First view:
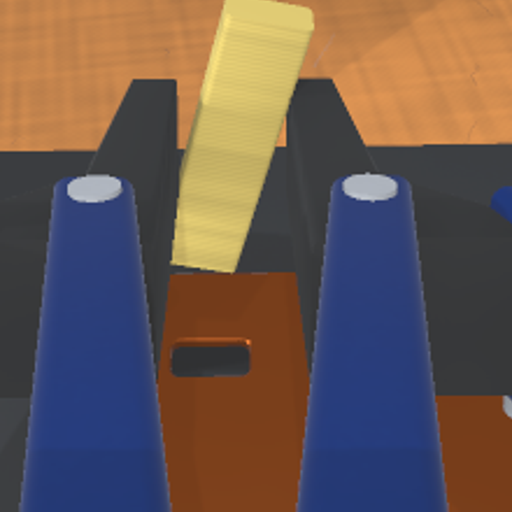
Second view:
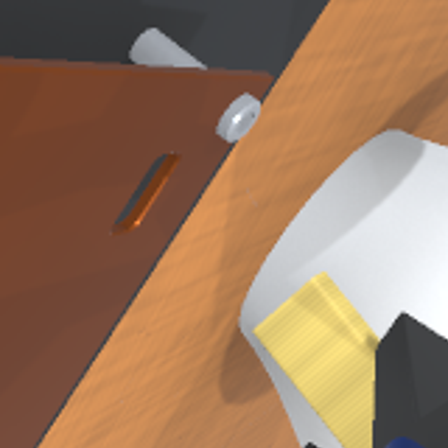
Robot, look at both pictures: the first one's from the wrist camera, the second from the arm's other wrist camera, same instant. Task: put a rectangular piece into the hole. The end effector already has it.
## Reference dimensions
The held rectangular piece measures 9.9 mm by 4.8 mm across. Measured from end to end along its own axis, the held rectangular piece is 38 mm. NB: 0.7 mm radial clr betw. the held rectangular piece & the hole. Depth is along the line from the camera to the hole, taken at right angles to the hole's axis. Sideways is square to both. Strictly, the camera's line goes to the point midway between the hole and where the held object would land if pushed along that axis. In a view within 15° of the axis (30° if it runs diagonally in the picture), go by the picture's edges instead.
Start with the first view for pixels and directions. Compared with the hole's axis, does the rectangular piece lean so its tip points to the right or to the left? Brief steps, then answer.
Tip at [198, 254]
30 mm back along its center line: [252, 71]
If it were straight, that would be at [188, 74]
The difference has a component of 63.9 px to the right
At about 8.77 px/mm, that's 63.9 / 8.77 = 7.3 mm
Its back end leans asin(7.3 / 30) = 14° that way, so its tip points to the left
So: Left
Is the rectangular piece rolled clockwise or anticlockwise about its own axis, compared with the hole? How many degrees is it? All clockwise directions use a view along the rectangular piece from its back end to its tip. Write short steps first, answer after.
Across its tip, its midline runs from [160, 248] to [235, 260]
Matched to the hole, that would run from [160, 248] to [235, 260]
So it's rolled about 0°
So: 0 deg
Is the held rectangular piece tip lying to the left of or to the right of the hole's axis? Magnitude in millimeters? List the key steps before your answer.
Tip at [198, 254], hole at [210, 356]
Gap along the axis ≈ 21.5 mm
Pushed straight in, it lands at [203, 357]
Its miss has a component of 6.8 px to the left
Scale that way ≈ 7.04 px/mm
Offset = 6.8 / 7.04 = 1.0 mm
So: 1.0 mm left
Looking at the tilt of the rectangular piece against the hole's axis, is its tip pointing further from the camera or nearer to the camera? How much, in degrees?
2 deg nearer
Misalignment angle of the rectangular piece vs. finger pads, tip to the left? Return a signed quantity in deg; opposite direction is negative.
13
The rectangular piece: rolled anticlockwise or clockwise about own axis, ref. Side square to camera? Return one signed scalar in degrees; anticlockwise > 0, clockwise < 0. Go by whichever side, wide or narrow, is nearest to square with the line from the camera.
11
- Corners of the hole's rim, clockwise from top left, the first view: [171, 340], [249, 338], [250, 374], [169, 375]
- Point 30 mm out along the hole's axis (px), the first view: [203, 208]
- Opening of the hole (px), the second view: [145, 194]
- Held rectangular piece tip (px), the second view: [288, 300]
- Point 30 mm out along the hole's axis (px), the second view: [341, 354]
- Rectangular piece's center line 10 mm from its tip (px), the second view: [344, 371]
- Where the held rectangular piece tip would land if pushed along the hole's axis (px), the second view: [149, 187]
